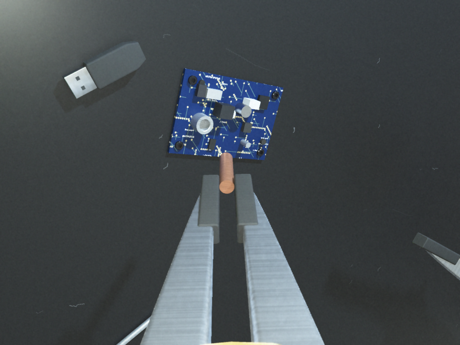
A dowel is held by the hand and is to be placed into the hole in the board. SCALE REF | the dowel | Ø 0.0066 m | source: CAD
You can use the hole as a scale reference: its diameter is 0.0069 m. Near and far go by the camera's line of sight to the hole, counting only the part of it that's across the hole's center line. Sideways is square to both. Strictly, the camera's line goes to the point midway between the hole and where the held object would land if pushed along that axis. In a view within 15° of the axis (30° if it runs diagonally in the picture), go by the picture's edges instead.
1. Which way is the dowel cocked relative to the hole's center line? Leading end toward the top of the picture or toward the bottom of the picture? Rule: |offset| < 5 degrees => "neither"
up
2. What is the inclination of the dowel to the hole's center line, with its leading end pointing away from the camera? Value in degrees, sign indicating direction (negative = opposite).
+23
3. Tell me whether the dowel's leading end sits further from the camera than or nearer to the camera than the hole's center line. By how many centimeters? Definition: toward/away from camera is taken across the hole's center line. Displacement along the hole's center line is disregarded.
nearer, 0.43 cm
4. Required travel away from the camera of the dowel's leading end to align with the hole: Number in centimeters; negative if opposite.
+0.43
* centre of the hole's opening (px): (204, 125)
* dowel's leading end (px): (226, 158)
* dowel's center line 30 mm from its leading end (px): (226, 184)
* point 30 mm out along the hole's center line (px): (230, 140)
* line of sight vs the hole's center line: 31 degrees
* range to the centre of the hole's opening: 25.4 cm
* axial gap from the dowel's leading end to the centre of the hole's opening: 4.15 cm
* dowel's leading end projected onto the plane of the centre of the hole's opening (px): (191, 135)
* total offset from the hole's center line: 1.01 cm
